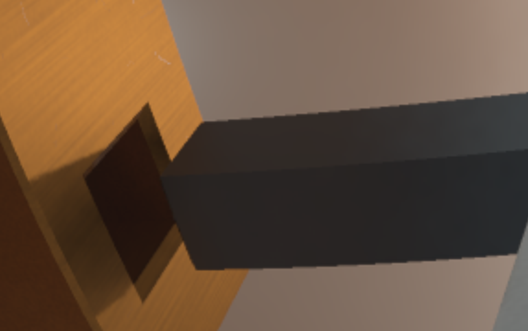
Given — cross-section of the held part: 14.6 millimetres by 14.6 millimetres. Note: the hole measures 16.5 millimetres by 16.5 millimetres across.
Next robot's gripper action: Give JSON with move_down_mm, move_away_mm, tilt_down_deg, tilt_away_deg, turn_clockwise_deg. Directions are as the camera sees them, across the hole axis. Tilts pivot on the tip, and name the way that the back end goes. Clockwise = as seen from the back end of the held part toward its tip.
{"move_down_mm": 0.2, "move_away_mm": -3.8, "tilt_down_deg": -2, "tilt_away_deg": -2, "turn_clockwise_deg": 0}

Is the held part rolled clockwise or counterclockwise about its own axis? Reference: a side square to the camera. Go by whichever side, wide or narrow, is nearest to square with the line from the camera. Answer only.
counterclockwise

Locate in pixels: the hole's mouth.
(143, 200)

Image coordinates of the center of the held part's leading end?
(192, 195)

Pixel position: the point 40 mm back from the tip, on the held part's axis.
(478, 175)

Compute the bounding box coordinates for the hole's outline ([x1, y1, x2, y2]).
[93, 117, 188, 286]

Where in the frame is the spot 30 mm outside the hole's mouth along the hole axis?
(345, 181)

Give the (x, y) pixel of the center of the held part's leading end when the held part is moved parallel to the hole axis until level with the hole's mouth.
(158, 197)
